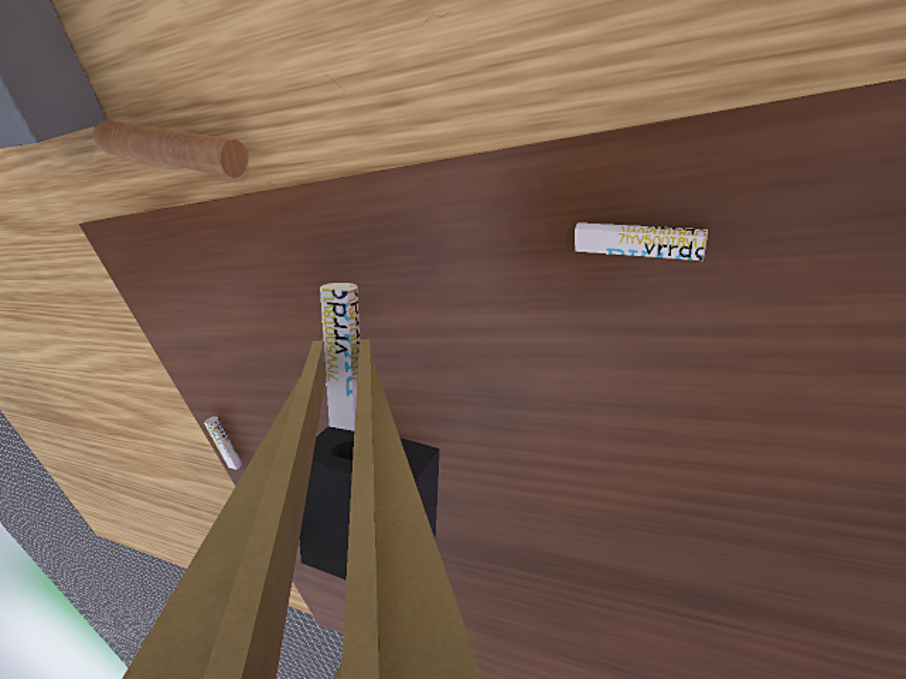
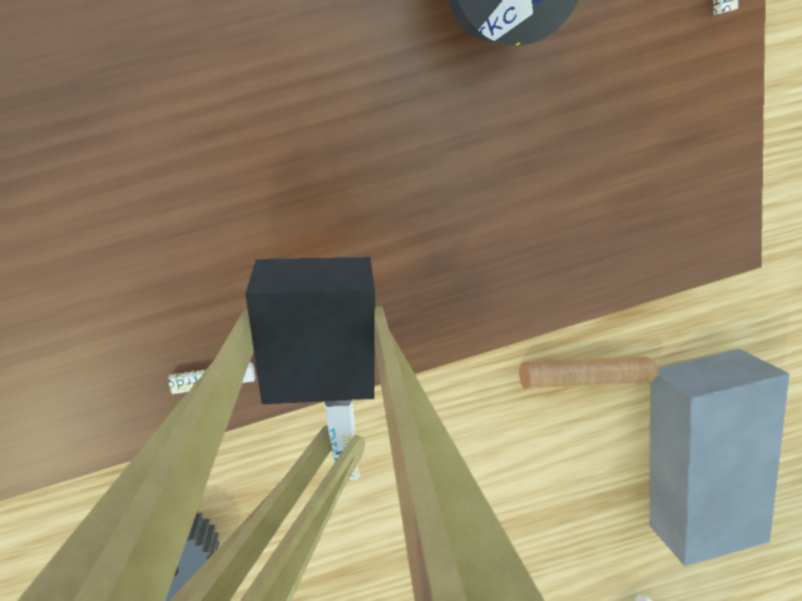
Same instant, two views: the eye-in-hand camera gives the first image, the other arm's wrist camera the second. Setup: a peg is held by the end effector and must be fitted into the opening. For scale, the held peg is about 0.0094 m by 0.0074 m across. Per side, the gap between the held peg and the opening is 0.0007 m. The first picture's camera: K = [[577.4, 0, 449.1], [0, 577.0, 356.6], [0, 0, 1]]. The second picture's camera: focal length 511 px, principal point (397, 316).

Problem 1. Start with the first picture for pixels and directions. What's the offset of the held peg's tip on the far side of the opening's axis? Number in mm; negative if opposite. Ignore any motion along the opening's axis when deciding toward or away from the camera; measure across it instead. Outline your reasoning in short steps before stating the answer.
The first picture: tip at (346, 424), opening at (350, 452)
The second picture: tip at (338, 400), opening at (332, 384)
Let g be the gap along the axis, d the offset away from the first picture's camera, and s the offset to the right in the first picture
s ≈ -0.8 mm
In the first picture it looks 7.7 mm out along the axis: 0.82 g + 0.57 d = 7.7
In the second picture it looks 5.6 mm out along the axis: 0.78 g - 0.52 d - 0.36 s = 5.6
Solving: g = 8.1 mm, d = 1.9 mm
Answer: 1.9

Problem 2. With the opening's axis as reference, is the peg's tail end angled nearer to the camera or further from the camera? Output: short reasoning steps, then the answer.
Tip at (346, 424)
30 mm back along its center line: (340, 322)
If it were straight, that would be at (343, 325)
The difference has a component of 3.3 px further from the camera
At about 1.45 px/mm, that's 3.3 / 1.45 = 2.3 mm
Its tail end leans asin(2.3 / 30) = 4° that way, so its tip points nearer to the camera
Answer: Further
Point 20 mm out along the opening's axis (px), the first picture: (348, 390)
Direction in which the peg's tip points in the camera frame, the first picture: [-0.01, 0.93, 0.36]
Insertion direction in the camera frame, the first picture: [-0.05, 0.90, 0.43]
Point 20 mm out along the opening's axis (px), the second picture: (334, 429)
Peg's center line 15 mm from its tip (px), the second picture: (342, 431)
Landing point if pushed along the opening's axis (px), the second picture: (337, 382)
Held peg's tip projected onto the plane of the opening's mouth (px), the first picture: (347, 448)
